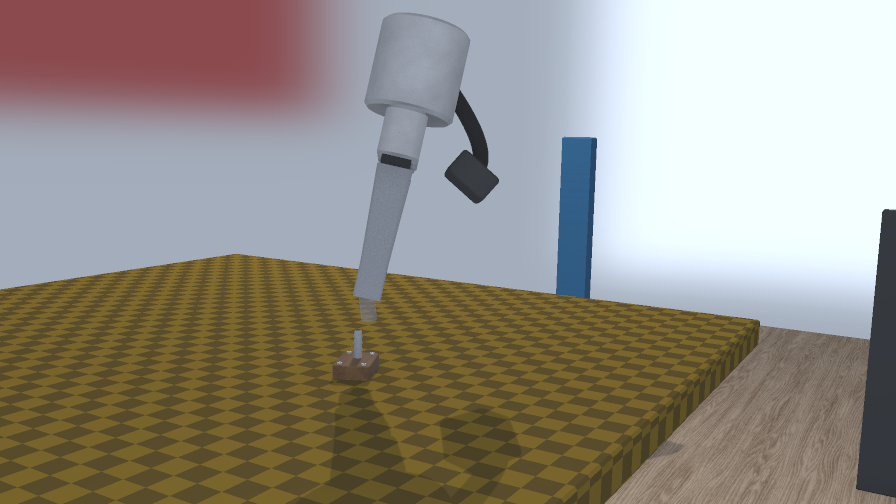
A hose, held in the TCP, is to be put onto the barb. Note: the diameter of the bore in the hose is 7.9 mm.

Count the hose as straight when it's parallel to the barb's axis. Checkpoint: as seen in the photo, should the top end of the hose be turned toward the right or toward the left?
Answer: right
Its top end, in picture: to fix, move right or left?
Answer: right
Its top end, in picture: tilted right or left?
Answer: left
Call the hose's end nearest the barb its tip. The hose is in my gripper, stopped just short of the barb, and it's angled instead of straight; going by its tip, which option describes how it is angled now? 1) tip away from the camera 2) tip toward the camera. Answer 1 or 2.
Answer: 1
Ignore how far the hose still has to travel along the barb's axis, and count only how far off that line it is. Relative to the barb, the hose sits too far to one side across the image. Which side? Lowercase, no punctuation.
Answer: right
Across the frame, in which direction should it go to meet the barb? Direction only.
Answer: left
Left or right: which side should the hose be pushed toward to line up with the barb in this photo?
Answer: left
